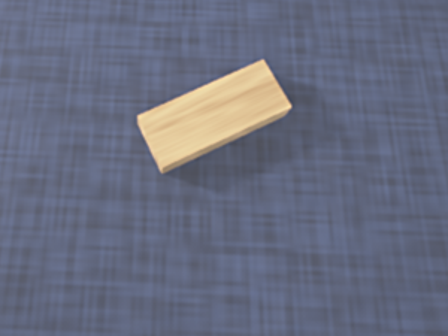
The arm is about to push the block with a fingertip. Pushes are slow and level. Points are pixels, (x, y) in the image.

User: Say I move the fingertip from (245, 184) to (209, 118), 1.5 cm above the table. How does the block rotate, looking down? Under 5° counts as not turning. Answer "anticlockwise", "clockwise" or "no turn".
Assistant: clockwise
